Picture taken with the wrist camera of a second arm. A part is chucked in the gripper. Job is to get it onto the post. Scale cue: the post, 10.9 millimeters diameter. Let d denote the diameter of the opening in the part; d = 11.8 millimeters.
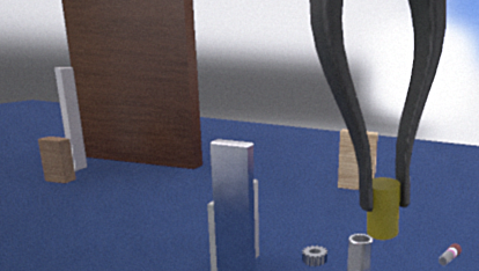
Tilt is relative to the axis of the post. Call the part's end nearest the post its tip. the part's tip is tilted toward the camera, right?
no
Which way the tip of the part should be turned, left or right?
It should be turned to the left.
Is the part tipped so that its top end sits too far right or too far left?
left
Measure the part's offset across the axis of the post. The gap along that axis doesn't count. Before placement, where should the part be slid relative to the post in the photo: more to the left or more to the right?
It should be slid more to the left.
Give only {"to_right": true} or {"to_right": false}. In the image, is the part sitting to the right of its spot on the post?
{"to_right": true}
